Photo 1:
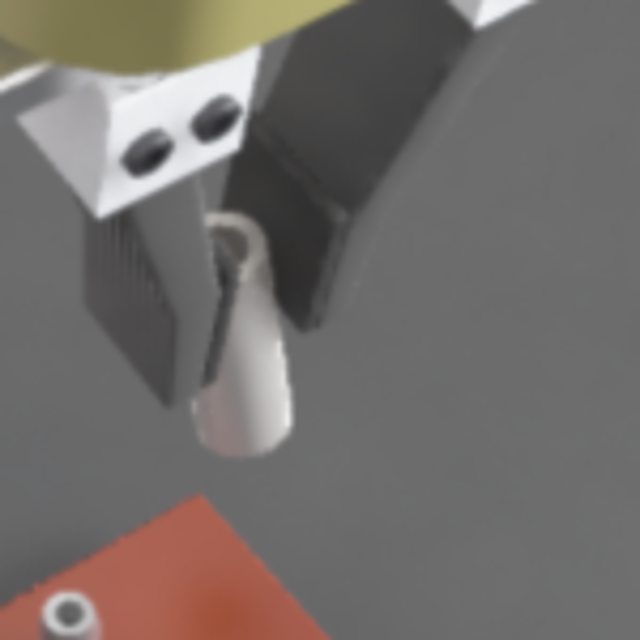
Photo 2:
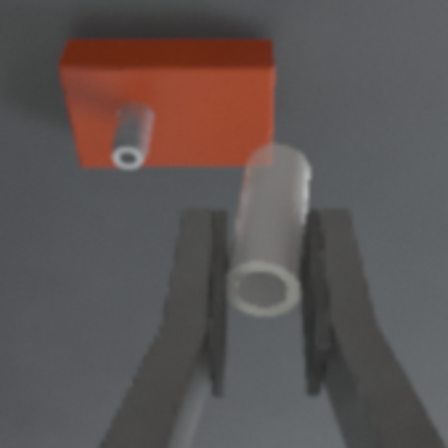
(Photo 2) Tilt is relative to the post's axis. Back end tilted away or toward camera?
toward

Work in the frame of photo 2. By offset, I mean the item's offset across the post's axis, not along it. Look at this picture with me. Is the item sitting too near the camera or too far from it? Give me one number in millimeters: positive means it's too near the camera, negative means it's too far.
+10 mm

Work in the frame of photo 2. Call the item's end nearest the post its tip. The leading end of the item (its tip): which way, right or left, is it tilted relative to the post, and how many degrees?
Right, 8°

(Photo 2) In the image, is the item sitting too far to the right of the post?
Yes
